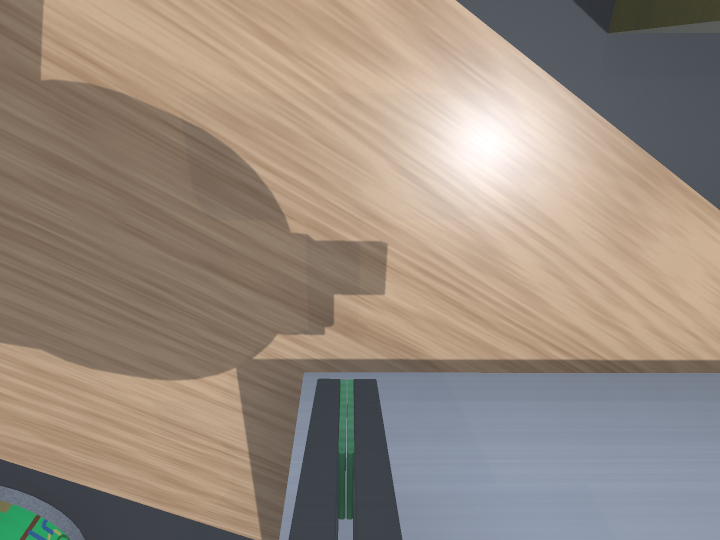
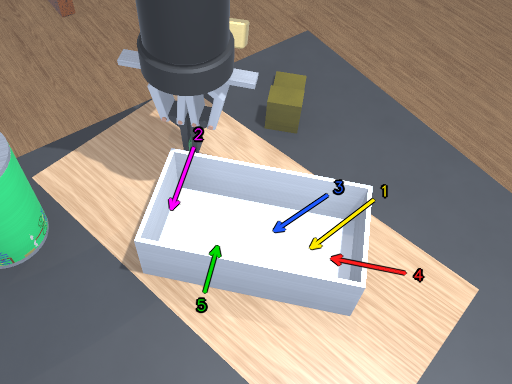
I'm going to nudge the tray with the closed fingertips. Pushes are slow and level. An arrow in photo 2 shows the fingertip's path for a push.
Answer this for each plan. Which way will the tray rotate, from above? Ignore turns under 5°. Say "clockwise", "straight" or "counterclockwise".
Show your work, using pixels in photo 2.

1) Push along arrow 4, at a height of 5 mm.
Center of mass: [257, 234]
Path: [404, 272] to [332, 258]
The line of the push goes through the center of mass.
That leaves almost no lever to turn it.
Answer: straight
